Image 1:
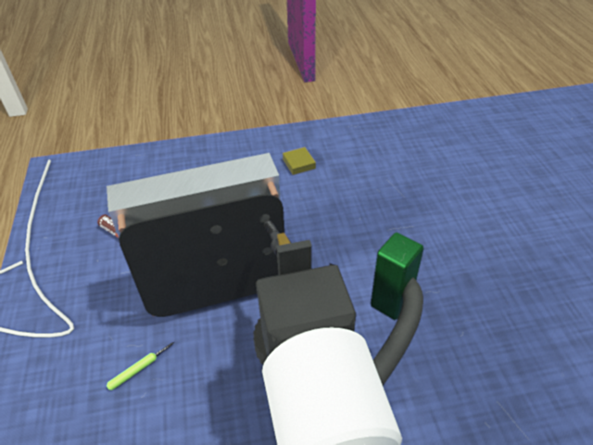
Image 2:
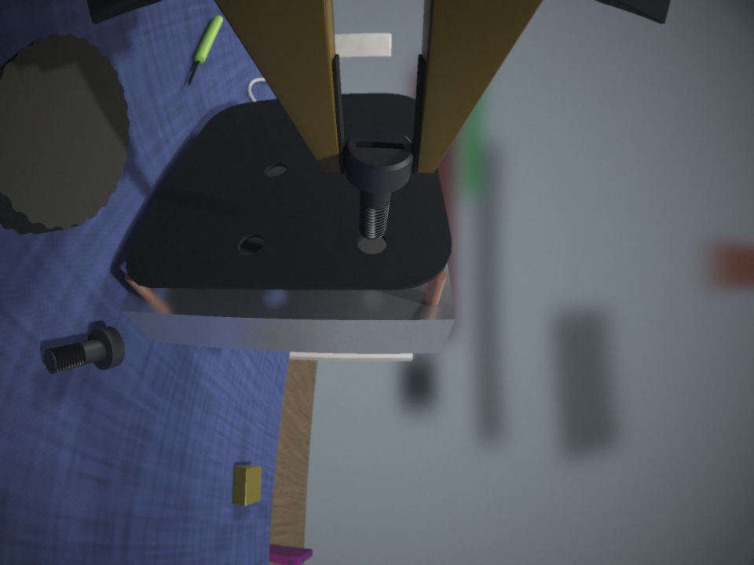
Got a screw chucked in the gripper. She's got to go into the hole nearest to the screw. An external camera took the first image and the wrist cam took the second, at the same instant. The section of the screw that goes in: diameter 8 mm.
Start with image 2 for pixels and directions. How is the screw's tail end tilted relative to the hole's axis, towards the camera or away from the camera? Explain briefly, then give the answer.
If it were straight, the screw would be seen about 43° from end-on
It's seen about 35° from end-on
Its tail end leans 43 - 35 = 8° towards the camera, so its leading end points away from the camera
Answer: Towards
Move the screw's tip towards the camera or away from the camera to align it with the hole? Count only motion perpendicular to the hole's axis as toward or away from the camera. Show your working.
Image 2: leading end at (372, 229), hole at (372, 242)
Image 1: leading end at (268, 224), hole at (264, 218)
Let g be the gap along the axis, d the offset away from image 2's camera, and s the offset to the right in image 2
s ≈ 0.1 mm
In image 2 it looks 4.0 mm out along the axis: 0.65 g + 0.76 d = 4.0
In image 1 it looks 1.1 mm across the axis (right is positive): -0.99 d + 0.16 s = 1.1
Solving: g = 7.4 mm, d = -1.1 mm
Answer: Away
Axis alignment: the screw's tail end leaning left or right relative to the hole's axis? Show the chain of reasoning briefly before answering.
Leading end at (372, 229)
30 mm back along its center line: (379, 151)
If it were straight, that would be at (370, 141)
The difference has a component of 8.5 px right
At about 4.48 px/mm, that's 8.5 / 4.48 = 1.9 mm
Its tail end leans asin(1.9 / 30) = 4° that way, so its leading end points left
Answer: Right
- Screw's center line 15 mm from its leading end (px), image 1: (275, 235)
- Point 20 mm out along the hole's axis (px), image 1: (270, 235)
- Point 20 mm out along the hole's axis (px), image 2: (371, 194)
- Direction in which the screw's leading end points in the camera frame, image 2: [-0.07, 0.45, 0.89]
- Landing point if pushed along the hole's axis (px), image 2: (372, 245)
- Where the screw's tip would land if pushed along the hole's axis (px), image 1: (265, 218)
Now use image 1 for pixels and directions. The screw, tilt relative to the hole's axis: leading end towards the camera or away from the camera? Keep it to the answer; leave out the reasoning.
Away
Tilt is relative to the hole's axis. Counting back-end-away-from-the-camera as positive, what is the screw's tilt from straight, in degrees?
-2 degrees
